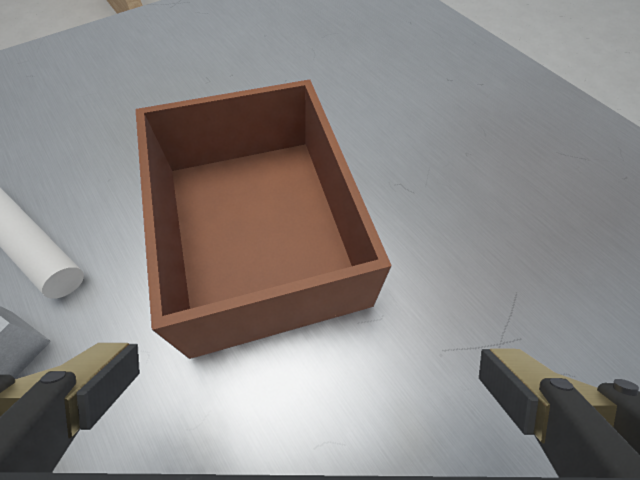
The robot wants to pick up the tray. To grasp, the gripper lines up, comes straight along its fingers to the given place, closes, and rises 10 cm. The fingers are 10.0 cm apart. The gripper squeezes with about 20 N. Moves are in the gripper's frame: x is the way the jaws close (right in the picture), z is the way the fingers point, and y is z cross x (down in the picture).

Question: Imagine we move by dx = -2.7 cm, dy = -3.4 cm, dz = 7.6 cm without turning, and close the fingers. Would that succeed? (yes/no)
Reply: no

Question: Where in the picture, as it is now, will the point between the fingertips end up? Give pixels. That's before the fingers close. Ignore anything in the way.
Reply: (256, 216)

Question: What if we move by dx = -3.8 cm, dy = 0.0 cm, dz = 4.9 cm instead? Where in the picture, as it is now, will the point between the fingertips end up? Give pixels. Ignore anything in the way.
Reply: (221, 302)

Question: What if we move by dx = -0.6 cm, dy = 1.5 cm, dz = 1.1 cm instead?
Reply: (292, 387)

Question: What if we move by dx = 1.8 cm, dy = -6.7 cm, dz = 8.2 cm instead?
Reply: (352, 148)

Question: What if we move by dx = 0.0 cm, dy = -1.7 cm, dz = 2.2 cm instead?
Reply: (312, 284)
